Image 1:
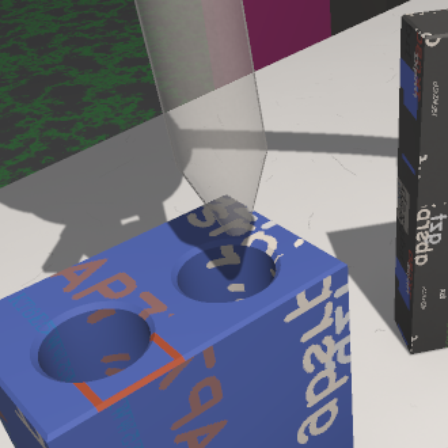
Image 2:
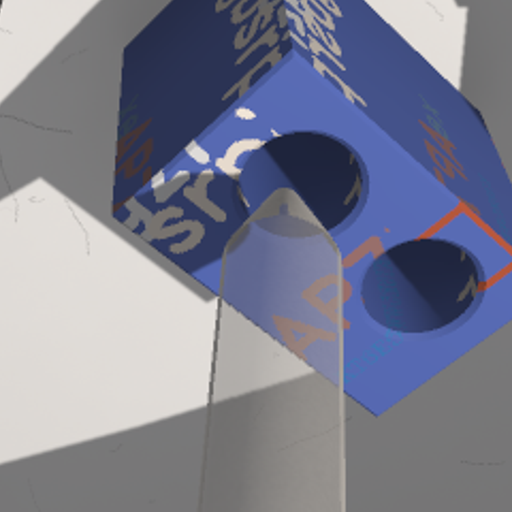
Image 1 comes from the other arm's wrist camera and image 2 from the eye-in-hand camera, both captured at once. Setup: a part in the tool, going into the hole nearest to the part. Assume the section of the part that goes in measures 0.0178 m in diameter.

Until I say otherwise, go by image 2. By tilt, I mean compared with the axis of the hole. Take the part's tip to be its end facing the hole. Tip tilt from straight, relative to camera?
3° toward the camera.

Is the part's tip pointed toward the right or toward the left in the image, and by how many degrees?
Toward the right, 6°

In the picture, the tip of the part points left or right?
right

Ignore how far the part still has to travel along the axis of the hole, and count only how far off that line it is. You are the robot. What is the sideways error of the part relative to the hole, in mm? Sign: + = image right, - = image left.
-2.8 mm

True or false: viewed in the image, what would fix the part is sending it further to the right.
True

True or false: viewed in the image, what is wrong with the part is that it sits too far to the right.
False

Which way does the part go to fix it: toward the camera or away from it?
Away from the camera, 3.4 mm.

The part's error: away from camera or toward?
Toward the camera.
